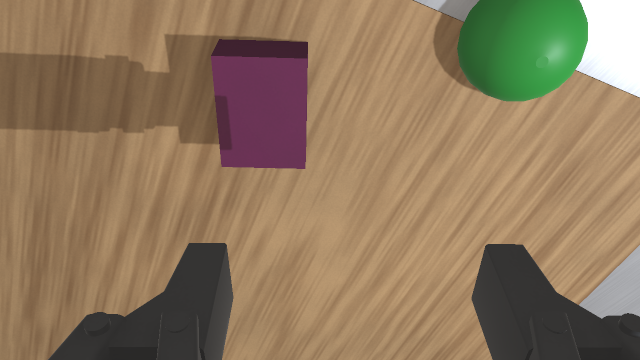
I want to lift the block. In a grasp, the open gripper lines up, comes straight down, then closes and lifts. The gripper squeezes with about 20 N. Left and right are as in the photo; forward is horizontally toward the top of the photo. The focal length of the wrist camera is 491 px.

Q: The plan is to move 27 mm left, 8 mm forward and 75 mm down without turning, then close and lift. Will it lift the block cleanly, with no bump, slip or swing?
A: Yes

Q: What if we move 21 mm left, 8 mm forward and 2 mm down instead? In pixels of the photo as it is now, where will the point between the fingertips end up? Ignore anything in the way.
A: (267, 242)

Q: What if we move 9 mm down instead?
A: (352, 249)

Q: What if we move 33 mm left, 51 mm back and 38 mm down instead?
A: (251, 300)
